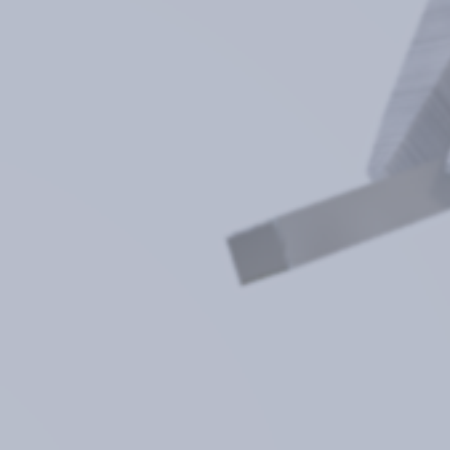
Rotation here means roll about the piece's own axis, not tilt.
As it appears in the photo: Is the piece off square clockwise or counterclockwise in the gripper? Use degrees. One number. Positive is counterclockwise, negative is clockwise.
+10
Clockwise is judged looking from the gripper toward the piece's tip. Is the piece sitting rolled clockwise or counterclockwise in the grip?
Clockwise
